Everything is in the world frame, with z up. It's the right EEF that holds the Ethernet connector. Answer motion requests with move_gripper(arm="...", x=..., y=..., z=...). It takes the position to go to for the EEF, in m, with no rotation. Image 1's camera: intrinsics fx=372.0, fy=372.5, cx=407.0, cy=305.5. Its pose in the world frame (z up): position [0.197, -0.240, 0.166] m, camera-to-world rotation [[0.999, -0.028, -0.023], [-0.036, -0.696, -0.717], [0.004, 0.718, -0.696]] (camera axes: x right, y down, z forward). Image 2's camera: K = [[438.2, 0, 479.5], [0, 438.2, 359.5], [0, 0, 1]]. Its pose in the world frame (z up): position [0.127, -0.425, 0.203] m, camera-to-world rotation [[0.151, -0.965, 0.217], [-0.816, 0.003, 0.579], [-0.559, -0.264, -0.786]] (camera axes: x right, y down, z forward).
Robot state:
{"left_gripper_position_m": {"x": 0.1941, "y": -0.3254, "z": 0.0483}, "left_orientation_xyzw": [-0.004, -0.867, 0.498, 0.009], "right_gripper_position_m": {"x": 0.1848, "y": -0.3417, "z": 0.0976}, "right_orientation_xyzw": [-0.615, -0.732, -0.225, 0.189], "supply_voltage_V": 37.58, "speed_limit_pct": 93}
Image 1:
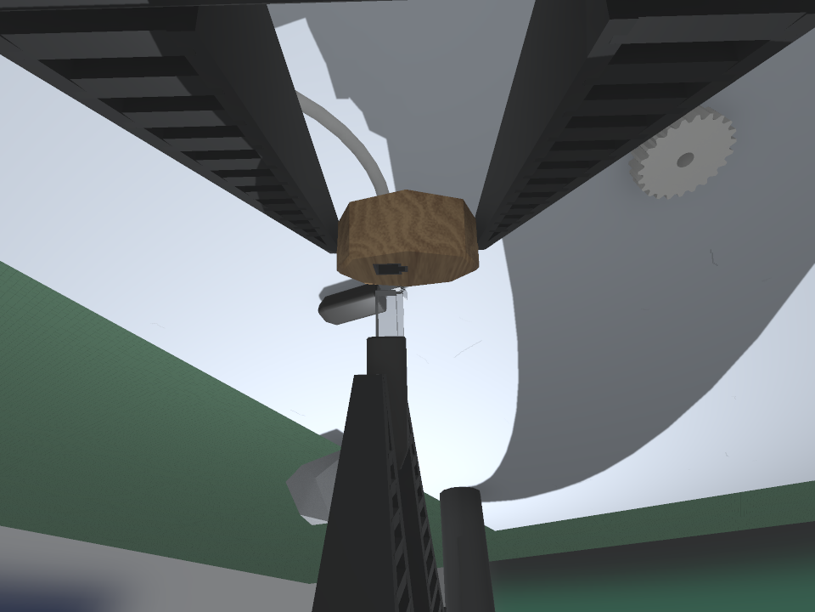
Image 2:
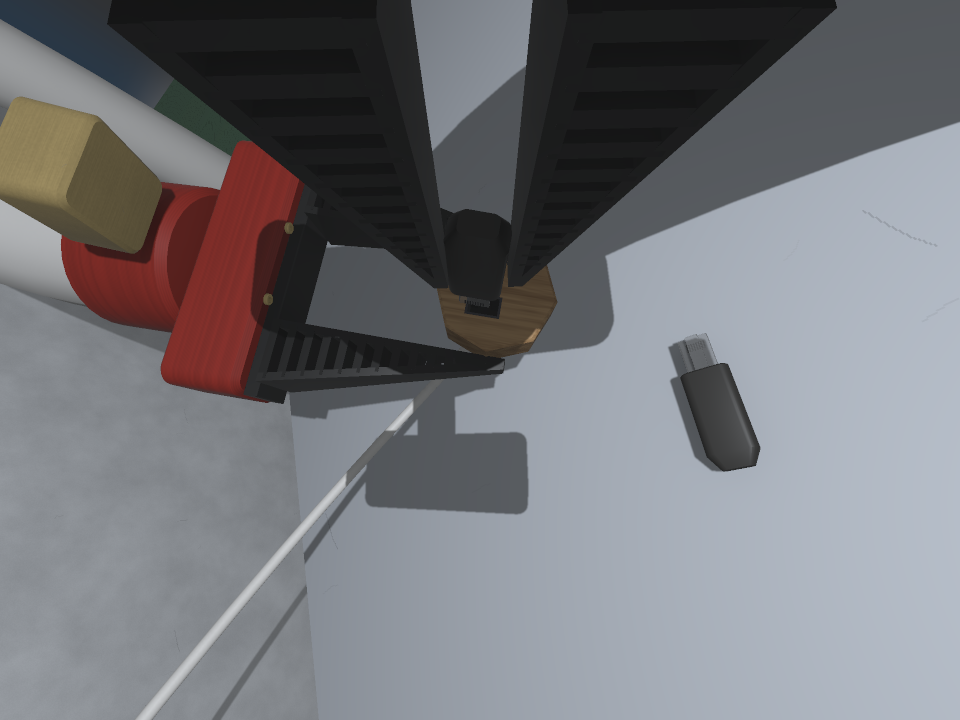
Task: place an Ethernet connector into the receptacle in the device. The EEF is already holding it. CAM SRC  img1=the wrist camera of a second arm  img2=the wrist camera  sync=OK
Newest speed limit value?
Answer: 93%
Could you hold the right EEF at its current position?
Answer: move_gripper(arm="right", x=0.1848, y=-0.3417, z=0.0976)
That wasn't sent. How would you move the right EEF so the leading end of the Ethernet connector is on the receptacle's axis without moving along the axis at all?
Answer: move_gripper(arm="right", x=0.1852, y=-0.3442, z=0.0958)
